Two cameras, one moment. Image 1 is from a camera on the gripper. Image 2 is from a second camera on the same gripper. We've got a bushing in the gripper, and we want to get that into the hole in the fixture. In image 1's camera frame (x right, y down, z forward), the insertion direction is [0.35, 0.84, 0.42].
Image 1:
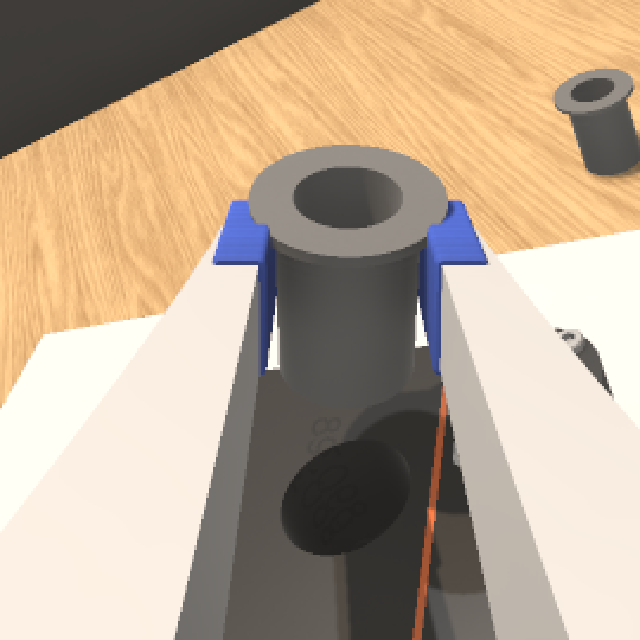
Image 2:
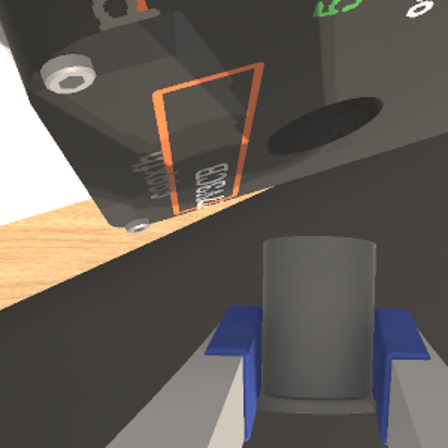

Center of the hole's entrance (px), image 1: (345, 494)
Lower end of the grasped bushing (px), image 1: (346, 359)
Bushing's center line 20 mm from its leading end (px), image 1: (347, 266)
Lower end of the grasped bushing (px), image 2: (319, 244)
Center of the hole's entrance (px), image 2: (323, 127)
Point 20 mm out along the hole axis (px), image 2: (358, 227)
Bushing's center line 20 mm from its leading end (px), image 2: (317, 339)
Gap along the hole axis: 19.4 mm
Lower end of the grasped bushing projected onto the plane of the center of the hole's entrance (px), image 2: (289, 155)
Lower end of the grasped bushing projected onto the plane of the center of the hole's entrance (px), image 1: (383, 437)
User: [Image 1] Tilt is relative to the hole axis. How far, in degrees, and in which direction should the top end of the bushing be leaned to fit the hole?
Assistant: 19° to the left
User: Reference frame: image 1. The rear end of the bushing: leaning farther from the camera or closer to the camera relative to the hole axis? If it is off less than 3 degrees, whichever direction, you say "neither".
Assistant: Closer
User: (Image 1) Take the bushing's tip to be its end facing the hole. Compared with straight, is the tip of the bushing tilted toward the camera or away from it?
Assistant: The tip is tilted 8° away from the camera.
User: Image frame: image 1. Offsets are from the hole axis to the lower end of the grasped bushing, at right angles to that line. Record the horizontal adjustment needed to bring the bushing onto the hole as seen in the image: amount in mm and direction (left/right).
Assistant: 10.5 mm left
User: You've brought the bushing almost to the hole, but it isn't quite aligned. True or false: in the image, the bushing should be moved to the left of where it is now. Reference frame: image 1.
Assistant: True
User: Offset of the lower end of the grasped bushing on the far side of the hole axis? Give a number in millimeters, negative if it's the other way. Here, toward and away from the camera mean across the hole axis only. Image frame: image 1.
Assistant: 7.7
